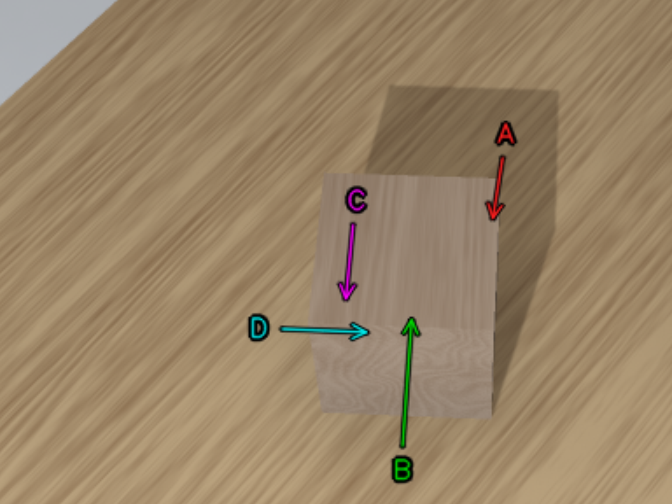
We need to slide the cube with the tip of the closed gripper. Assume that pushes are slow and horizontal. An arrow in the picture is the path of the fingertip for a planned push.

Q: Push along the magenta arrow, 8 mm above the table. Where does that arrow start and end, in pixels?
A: From [353, 224] to [345, 298]

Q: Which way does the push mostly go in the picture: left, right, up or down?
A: down

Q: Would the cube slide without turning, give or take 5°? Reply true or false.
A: false
